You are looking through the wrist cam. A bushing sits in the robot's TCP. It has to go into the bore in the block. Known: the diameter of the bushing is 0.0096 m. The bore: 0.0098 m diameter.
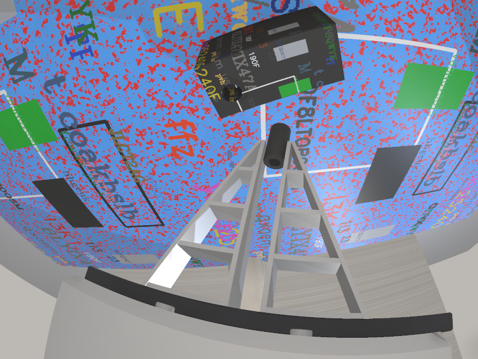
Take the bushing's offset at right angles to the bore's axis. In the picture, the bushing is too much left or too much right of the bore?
Too much right
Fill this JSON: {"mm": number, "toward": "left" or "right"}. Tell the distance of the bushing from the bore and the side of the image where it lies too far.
{"mm": 20.9, "toward": "right"}
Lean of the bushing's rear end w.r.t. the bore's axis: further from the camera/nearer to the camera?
Further
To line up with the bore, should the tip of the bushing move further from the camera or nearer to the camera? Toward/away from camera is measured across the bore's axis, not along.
Nearer
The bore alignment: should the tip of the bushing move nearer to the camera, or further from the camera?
Nearer
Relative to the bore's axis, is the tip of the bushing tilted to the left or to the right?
Right
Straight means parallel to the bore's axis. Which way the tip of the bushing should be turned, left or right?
It should be turned to the left.
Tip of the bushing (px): [280, 130]
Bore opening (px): [231, 93]
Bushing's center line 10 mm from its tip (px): [277, 146]
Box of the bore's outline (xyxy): [221, 84, 241, 101]
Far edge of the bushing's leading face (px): [281, 137]
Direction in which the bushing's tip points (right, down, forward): [0.09, -0.78, 0.62]
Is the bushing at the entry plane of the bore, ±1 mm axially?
No
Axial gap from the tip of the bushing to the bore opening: 14.7 mm
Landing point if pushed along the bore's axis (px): [276, 112]
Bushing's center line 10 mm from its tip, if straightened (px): [283, 144]
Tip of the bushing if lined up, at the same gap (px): [231, 110]
